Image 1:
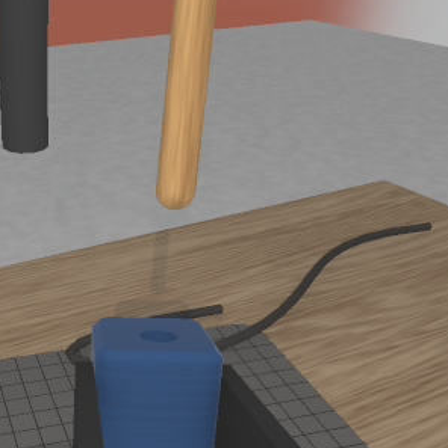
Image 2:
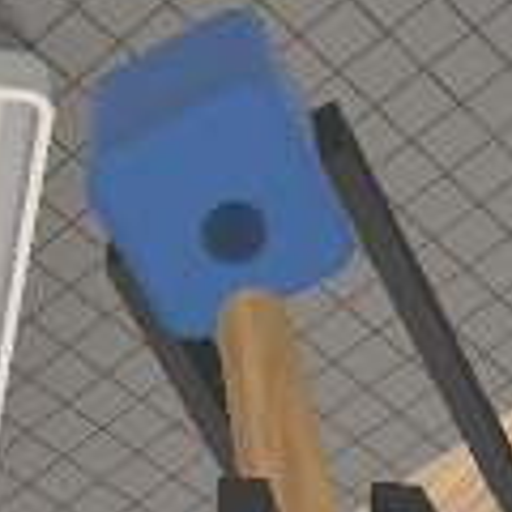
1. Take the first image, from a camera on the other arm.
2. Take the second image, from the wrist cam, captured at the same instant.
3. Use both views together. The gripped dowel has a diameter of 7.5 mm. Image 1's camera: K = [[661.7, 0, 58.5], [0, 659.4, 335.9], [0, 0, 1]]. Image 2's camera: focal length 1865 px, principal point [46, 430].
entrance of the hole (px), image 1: [158, 336]
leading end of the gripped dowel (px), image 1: [173, 209]
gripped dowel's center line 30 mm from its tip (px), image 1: [191, 41]
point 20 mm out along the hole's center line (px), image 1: [165, 236]
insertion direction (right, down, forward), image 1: [-0.02, 0.95, 0.30]
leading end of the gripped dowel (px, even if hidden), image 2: [251, 310]
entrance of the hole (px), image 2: [234, 233]
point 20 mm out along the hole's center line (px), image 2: [245, 311]
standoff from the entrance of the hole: 24.9 mm
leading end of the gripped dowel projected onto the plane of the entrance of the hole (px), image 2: [237, 212]
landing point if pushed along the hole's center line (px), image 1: [164, 333]
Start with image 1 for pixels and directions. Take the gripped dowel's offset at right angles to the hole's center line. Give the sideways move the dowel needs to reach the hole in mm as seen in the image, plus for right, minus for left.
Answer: -1.1 mm
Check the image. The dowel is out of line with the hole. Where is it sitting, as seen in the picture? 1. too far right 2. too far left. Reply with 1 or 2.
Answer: 1
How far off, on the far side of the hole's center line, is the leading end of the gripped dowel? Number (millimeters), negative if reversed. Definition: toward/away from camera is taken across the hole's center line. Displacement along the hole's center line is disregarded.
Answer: 2.3
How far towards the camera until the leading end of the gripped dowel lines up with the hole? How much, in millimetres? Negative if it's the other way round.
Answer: 2.3
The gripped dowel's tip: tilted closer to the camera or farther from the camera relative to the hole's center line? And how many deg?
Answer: closer, 3°
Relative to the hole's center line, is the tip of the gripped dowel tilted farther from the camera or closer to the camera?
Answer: closer
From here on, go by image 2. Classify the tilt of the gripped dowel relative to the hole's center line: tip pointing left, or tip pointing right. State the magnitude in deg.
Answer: left, 1°
